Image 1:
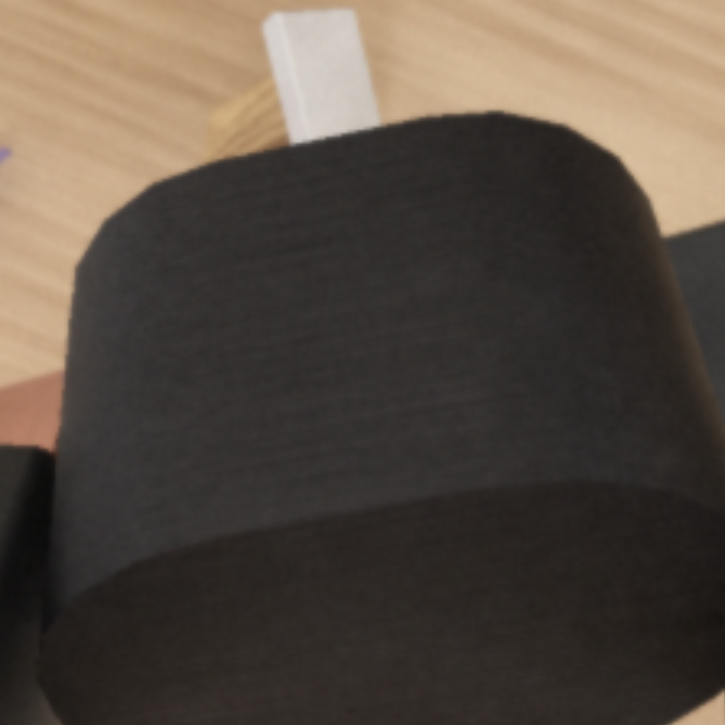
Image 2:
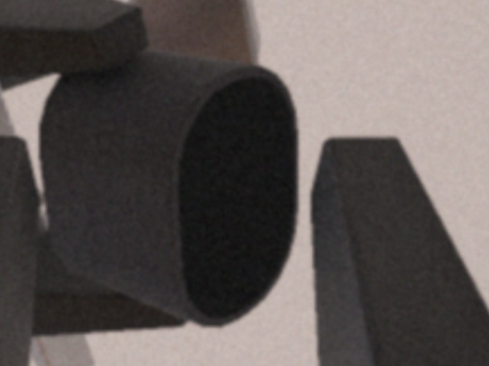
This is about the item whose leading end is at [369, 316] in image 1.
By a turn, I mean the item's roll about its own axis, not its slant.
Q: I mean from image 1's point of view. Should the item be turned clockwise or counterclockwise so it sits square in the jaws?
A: Clockwise
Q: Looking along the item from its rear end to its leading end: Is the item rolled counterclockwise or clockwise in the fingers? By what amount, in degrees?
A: 10.0° counterclockwise
